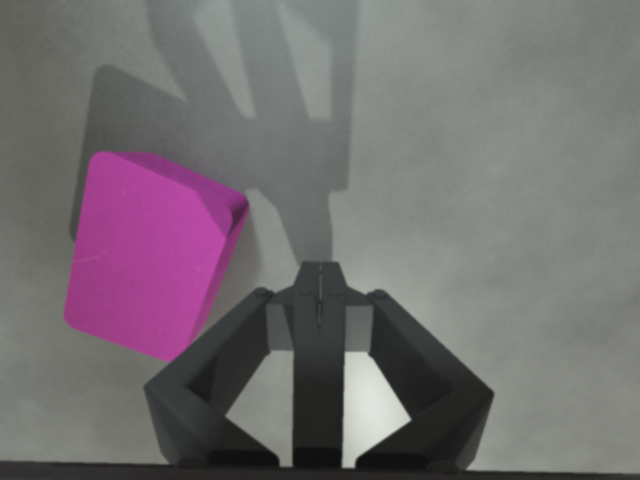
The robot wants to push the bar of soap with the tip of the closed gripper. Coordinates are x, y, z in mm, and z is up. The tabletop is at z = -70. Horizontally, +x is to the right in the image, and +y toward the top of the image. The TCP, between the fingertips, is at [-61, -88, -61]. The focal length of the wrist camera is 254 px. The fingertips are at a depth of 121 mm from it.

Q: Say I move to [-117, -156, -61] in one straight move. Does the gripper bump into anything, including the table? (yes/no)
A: no

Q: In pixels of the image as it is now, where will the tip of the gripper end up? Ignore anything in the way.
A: [220, 386]

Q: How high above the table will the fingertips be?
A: 9 mm

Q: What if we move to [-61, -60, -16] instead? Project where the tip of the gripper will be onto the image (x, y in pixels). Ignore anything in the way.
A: [319, 263]

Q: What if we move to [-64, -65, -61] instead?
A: [312, 233]

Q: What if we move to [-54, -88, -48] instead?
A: [335, 293]
